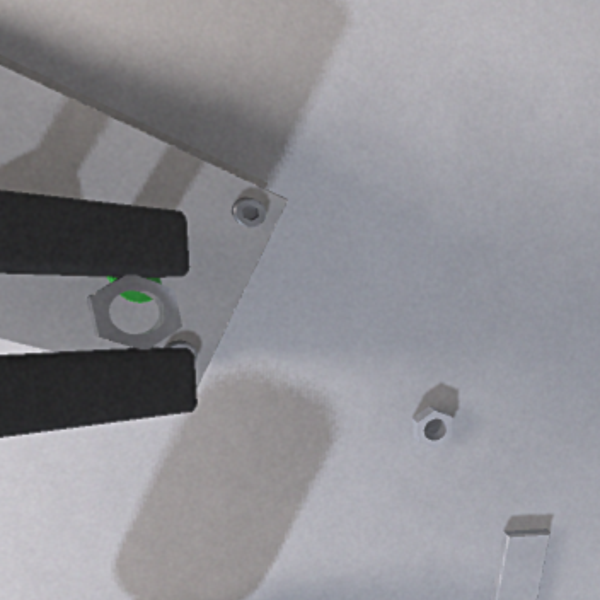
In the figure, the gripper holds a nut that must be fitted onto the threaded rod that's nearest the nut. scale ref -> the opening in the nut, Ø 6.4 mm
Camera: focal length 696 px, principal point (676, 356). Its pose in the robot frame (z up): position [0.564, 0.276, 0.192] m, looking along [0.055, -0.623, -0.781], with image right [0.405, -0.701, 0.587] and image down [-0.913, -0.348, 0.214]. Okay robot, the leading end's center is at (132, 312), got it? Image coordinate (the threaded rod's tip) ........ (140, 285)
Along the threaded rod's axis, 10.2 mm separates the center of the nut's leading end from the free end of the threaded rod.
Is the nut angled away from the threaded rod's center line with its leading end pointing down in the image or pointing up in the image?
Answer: Down
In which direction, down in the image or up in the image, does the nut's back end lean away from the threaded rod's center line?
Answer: Up
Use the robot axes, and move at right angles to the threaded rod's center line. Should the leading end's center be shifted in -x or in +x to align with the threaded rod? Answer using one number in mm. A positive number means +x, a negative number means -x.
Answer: +3
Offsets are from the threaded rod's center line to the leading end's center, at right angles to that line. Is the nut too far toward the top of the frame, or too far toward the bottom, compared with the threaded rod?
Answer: Too far toward the bottom
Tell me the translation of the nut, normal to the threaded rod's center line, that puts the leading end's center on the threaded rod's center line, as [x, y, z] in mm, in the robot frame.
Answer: [2.7, -1.5, -0.3]
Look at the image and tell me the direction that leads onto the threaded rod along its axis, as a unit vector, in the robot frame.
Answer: [0.00, 0.17, -0.99]
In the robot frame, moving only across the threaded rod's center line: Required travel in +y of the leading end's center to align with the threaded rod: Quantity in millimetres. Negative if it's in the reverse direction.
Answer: -2
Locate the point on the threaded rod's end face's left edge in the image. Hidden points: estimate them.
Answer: (117, 289)
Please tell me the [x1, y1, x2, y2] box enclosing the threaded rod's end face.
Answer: [116, 267, 162, 303]
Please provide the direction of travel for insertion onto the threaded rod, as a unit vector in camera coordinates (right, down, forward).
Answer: [-0.70, -0.27, 0.66]
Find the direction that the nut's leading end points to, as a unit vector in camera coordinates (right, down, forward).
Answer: [-0.71, -0.04, 0.70]
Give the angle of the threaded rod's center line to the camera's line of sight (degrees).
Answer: 14°
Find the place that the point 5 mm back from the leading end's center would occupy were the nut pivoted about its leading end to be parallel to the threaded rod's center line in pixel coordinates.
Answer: (138, 320)
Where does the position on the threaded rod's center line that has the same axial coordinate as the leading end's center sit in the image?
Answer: (152, 299)
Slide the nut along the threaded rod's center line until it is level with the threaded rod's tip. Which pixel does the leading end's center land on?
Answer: (120, 297)
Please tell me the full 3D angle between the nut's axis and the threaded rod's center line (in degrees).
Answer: 13°
